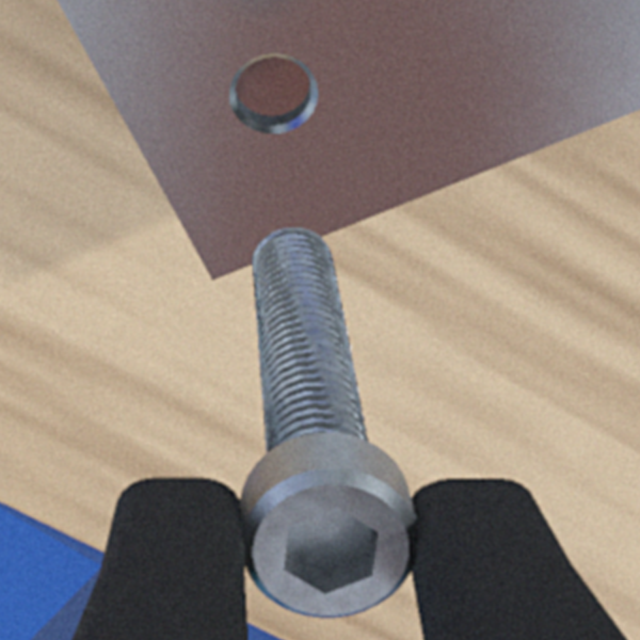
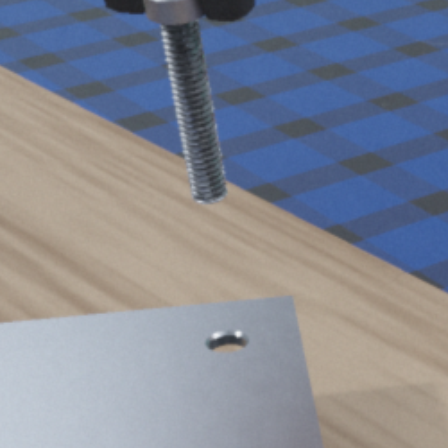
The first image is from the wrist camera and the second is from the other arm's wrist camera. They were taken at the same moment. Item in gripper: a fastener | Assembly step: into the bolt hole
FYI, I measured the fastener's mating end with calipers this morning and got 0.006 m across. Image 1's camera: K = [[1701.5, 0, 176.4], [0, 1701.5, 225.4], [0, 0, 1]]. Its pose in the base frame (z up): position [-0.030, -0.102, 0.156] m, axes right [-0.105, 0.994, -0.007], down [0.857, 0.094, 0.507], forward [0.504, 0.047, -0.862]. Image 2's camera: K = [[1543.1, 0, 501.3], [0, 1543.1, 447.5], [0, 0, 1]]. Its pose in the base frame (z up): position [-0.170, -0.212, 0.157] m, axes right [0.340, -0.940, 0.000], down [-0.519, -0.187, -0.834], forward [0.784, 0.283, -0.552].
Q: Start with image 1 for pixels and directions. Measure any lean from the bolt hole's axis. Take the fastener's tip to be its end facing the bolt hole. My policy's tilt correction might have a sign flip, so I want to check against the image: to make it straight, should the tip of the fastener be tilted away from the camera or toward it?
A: The tip should be tilted toward the camera.
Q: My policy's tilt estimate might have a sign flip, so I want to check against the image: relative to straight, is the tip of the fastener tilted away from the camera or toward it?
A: The tip is tilted away from the camera.
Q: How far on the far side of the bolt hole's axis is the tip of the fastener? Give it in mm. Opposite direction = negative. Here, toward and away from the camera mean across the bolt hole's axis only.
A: 0.1
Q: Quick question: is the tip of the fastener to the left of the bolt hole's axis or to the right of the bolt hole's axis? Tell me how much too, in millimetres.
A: Right, 0.2 mm
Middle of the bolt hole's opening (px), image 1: (273, 94)
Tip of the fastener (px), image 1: (292, 263)
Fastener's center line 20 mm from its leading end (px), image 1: (310, 399)
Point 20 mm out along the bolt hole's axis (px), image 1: (284, 211)
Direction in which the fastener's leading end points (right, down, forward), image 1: [0.01, -0.39, 0.92]
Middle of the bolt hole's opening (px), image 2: (227, 341)
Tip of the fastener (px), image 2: (209, 195)
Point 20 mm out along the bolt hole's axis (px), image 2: (215, 236)
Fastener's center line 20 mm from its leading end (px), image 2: (190, 84)
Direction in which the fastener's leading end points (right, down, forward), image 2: [0.03, 0.76, 0.65]
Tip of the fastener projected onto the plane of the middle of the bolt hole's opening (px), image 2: (226, 341)
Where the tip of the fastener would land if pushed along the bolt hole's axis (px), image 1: (276, 95)
